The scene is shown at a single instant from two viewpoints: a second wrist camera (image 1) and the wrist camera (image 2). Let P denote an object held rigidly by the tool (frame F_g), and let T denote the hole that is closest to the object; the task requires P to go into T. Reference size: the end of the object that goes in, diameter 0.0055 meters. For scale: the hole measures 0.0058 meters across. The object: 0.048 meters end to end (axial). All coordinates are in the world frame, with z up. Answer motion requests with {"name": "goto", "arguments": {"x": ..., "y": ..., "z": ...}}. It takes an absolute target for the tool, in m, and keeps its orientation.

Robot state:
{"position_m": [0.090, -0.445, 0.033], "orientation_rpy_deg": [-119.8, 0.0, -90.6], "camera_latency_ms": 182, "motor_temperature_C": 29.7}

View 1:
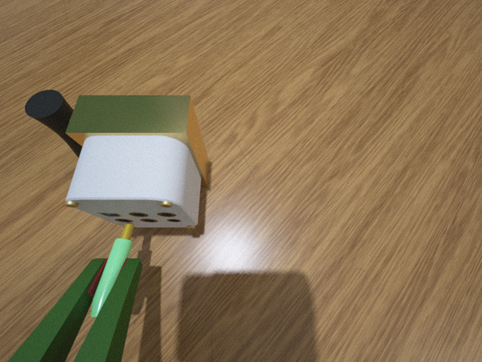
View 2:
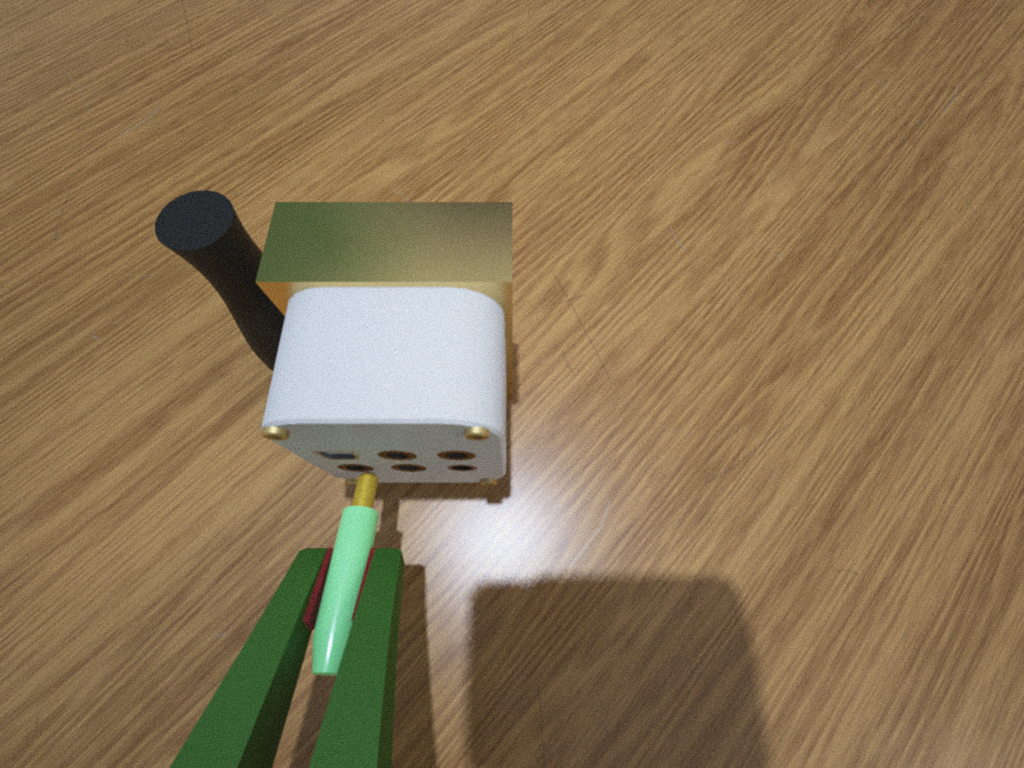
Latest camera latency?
182 ms

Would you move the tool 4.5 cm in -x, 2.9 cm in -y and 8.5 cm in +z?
{"name": "goto", "arguments": {"x": 0.045, "y": -0.474, "z": 0.118}}
